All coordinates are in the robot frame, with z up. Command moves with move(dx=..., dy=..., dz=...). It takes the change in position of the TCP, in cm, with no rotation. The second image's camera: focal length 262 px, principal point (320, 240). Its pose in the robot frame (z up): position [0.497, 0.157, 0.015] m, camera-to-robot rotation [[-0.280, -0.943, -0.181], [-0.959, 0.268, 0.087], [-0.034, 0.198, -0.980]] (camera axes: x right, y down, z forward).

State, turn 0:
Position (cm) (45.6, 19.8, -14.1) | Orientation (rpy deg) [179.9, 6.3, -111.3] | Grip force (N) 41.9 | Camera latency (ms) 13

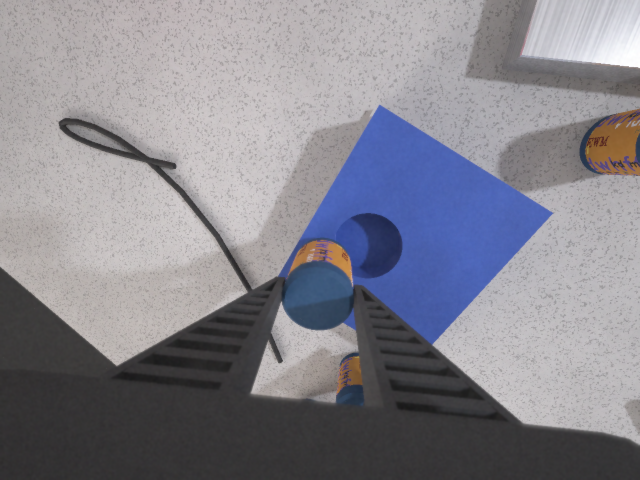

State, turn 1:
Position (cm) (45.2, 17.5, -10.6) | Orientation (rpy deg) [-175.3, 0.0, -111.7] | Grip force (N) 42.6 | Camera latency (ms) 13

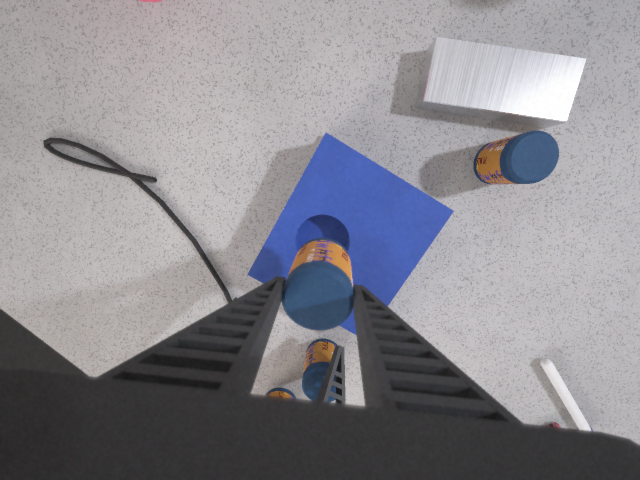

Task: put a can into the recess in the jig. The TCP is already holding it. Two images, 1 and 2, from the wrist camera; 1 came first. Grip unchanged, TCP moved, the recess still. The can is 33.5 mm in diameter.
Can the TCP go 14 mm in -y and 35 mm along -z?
move(dx=0.0, dy=-1.4, dz=-3.5)

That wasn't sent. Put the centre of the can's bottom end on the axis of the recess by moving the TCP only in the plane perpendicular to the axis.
move(dx=0.5, dy=0.0, dz=0.0)

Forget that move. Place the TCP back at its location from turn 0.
move(dx=0.4, dy=2.3, dz=-3.5)
